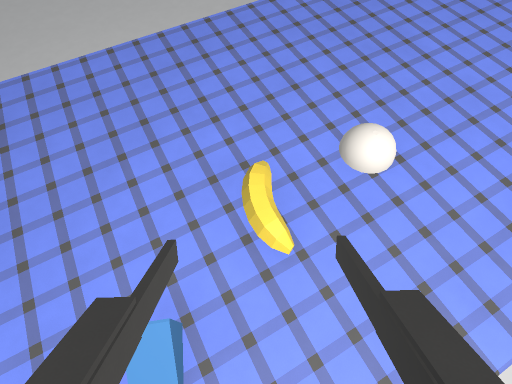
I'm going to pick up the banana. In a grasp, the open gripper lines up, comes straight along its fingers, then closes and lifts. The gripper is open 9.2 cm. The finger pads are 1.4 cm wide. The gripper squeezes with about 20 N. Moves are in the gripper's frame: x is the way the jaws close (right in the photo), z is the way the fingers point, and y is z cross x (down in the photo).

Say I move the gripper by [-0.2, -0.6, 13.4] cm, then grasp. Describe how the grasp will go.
It's held firmly, and lifts cleanly.
